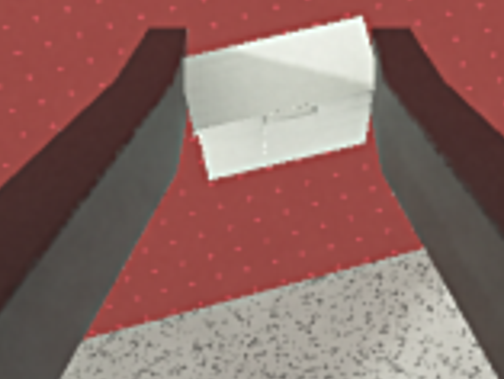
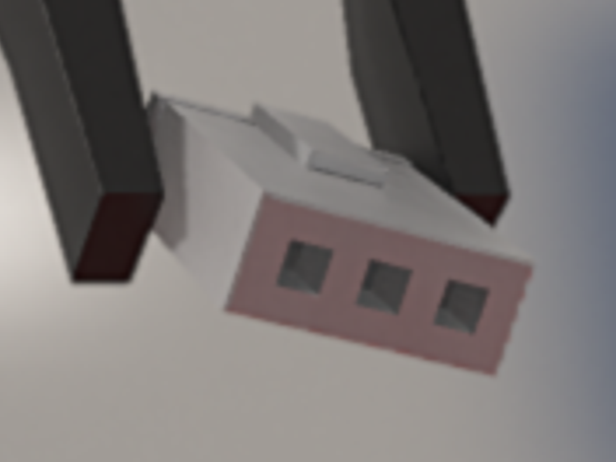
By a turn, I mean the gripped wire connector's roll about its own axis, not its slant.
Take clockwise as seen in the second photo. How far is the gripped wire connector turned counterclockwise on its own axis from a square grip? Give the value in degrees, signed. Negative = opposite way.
-14
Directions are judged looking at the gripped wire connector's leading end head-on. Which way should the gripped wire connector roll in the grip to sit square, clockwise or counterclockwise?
Counterclockwise
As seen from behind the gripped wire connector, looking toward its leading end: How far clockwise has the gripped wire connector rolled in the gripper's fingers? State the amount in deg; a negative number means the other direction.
-14
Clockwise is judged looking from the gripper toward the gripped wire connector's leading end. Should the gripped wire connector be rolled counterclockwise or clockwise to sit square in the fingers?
Clockwise
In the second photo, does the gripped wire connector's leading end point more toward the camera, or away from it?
Toward
